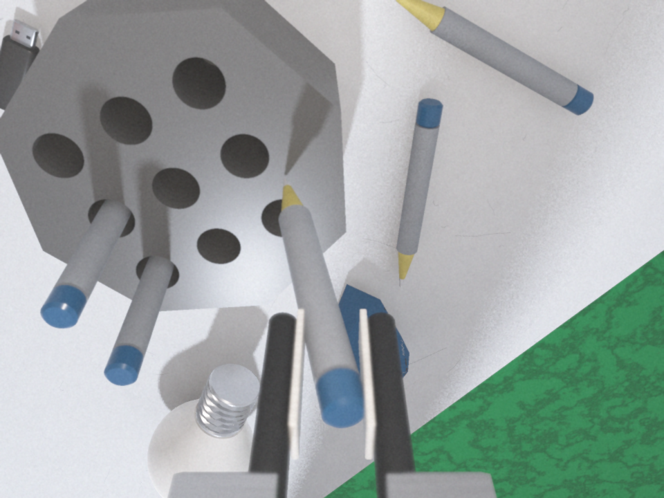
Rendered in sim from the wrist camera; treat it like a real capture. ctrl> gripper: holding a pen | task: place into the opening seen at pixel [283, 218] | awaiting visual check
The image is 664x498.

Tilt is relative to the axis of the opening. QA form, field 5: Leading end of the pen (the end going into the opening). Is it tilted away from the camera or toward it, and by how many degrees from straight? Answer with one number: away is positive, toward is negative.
-1.9°
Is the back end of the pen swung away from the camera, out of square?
Yes
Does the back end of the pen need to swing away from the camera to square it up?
No
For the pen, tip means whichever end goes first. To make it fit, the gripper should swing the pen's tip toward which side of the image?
Right
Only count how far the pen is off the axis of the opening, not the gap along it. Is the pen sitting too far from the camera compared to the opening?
No
